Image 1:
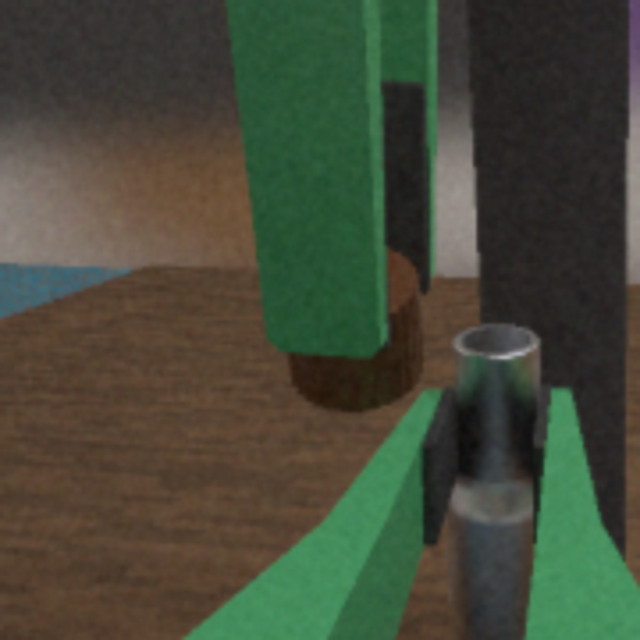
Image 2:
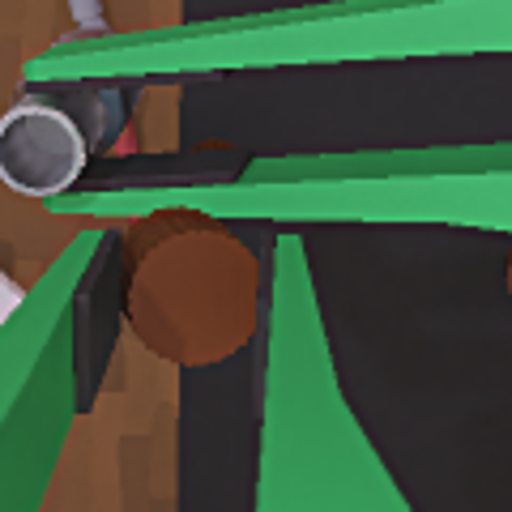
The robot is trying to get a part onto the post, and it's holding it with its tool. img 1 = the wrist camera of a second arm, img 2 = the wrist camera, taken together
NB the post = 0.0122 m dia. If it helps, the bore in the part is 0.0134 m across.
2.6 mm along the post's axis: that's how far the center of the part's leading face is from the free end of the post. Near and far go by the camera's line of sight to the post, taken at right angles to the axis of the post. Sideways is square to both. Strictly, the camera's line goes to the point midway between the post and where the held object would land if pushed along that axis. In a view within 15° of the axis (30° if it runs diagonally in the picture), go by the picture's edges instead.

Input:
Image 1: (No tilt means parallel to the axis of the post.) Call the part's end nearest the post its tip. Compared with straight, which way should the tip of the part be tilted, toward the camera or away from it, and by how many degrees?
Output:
Toward the camera, 17°

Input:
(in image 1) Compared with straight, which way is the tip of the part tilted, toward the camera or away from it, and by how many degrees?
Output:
Away from the camera, 17°

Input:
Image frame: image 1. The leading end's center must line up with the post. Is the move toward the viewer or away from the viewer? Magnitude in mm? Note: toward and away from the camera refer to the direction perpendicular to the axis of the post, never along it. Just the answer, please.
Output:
13.7 mm away

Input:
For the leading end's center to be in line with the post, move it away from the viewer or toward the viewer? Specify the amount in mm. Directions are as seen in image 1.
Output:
13.7 mm away
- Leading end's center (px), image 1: (358,368)
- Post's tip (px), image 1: (496,339)
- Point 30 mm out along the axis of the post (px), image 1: (490,132)
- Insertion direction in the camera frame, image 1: [0.00, 0.94, 0.35]
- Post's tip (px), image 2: (36,151)
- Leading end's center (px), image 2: (174,269)
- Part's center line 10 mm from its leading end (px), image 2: (191,290)
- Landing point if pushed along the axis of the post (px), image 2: (176,263)
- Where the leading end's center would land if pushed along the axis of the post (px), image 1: (359,386)

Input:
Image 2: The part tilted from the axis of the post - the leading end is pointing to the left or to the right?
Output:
Left
